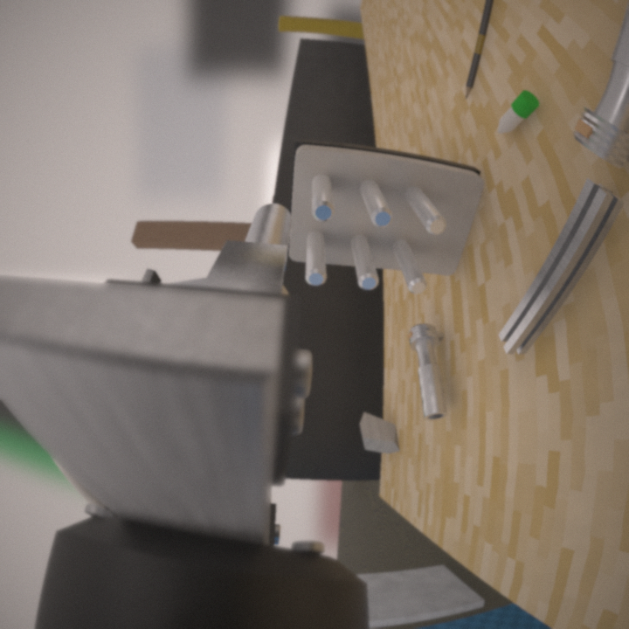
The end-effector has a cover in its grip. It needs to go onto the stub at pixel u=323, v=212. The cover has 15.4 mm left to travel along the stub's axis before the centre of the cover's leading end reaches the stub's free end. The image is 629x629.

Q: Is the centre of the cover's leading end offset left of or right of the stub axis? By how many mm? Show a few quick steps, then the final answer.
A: Leading end at (273, 220), stub at (323, 212)
Gap along the axis ≈ 15.4 mm
Pushed straight on, it lands at (275, 210)
Its miss has a component of 47.6 px left
Scale that way ≈ 1.77 px/mm
Offset = 47.6 / 1.77 = 26.9 mm
=> left, 26.9 mm
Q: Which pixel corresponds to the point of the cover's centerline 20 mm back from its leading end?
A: (268, 237)
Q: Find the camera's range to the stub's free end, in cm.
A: 19.2 cm
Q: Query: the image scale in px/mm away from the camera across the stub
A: 1.6
